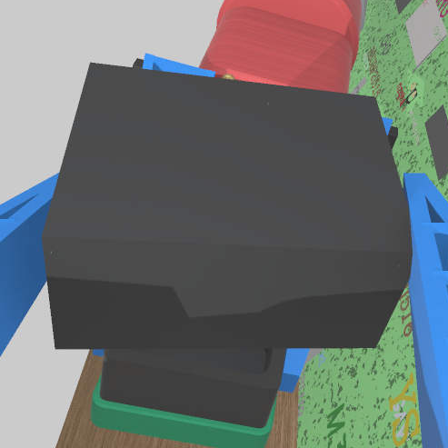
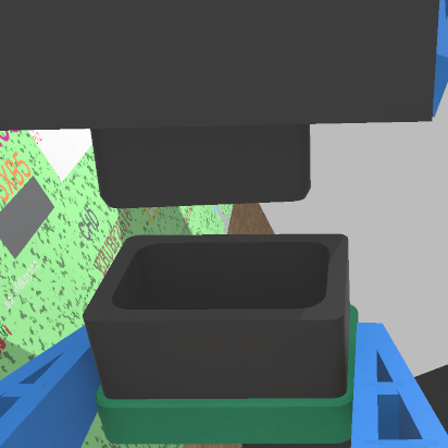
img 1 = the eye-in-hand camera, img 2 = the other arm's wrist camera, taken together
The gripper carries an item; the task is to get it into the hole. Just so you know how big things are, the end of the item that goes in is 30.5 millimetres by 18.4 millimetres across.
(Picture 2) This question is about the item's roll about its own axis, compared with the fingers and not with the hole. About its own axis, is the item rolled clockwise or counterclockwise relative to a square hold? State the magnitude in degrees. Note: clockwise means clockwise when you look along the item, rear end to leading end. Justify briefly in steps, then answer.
Across its leading end, its midline runs from [111, 191] to [300, 184]
Square in the fingers, that would run from [114, 186] to [301, 188]
So it's rolled about 10° counterclockwise
Final answer: 10° counterclockwise
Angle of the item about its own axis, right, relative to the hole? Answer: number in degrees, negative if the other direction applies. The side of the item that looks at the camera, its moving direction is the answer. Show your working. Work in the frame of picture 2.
Across its leading end, its midline runs from [111, 191] to [300, 184]
Matched to the hole, that would run from [115, 185] to [300, 189]
So it's rolled about 12° right
Final answer: 12
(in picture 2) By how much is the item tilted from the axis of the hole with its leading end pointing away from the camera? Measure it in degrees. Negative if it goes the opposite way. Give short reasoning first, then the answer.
If it were straight, the item would be seen about 67° from end-on
It's seen about 74° from end-on
Its rear end leans 74 - 67 = 7° away from the camera, so its leading end points towards the camera
Final answer: -7
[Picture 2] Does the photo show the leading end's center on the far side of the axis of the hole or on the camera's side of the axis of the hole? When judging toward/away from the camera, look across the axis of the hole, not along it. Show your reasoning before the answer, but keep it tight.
Picture 2: leading end at [208, 187], hole at [225, 273]
Picture 1: leading end at [219, 295], hole at [205, 327]
Let g be the gap along the axis, d the offset away from picture 2's camera, and s the offset to the right in picture 2
s ≈ -1.0 mm
In picture 2 it looks 13.5 mm out along the axis: 0.87 g + 0.5 d = 13.5
In picture 1 it looks 7.2 mm out along the axis: 0.66 g - 0.74 d - 0.14 s = 7.2
Solving: g = 13.9 mm, d = 2.8 mm
Final answer: far side
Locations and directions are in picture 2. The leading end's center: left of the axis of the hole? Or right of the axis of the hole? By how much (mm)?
1.0 mm left
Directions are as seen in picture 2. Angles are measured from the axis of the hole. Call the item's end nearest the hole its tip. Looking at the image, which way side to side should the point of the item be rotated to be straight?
Right
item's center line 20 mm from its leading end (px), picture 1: [229, 237]
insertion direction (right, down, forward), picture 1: [-0.29, 0.80, 0.53]
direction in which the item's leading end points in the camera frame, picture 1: [-0.25, 0.73, 0.64]
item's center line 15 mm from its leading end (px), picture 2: [200, 88]
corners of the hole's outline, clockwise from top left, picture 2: [140, 243], [330, 241], [324, 308], [104, 309]
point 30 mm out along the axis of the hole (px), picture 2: [201, 89]
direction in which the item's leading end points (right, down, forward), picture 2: [-0.02, 0.89, 0.45]
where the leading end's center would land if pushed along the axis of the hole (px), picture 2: [218, 265]
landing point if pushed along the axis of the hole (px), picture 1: [210, 336]
